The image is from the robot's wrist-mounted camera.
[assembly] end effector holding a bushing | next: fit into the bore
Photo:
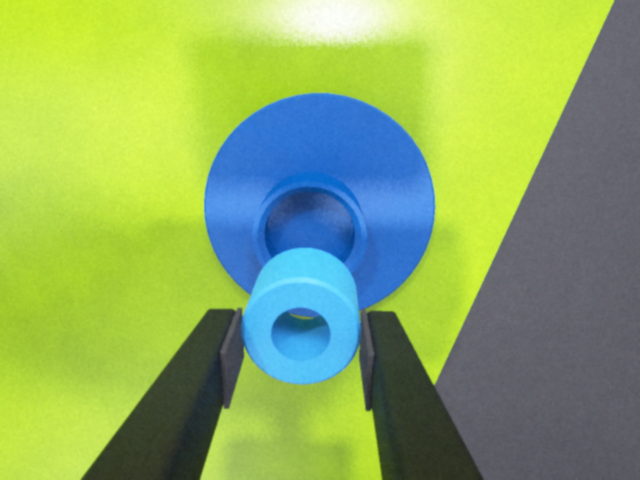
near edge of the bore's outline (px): (313, 193)
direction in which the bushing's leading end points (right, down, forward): [0.02, -0.31, 0.95]
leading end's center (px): (305, 296)

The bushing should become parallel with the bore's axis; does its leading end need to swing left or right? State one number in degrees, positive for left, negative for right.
0.7

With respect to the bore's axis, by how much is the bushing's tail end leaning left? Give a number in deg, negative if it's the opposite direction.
0.7
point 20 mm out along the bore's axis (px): (307, 260)

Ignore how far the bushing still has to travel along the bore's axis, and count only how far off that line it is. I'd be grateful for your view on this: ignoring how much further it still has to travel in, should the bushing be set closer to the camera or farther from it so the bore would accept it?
closer

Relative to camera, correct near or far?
Near

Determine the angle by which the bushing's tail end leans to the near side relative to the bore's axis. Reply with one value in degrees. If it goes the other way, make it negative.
-0.1
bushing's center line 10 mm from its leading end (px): (303, 313)
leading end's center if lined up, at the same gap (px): (305, 275)
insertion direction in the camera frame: [0.01, -0.31, 0.95]
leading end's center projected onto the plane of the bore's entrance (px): (309, 255)
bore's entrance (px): (309, 238)
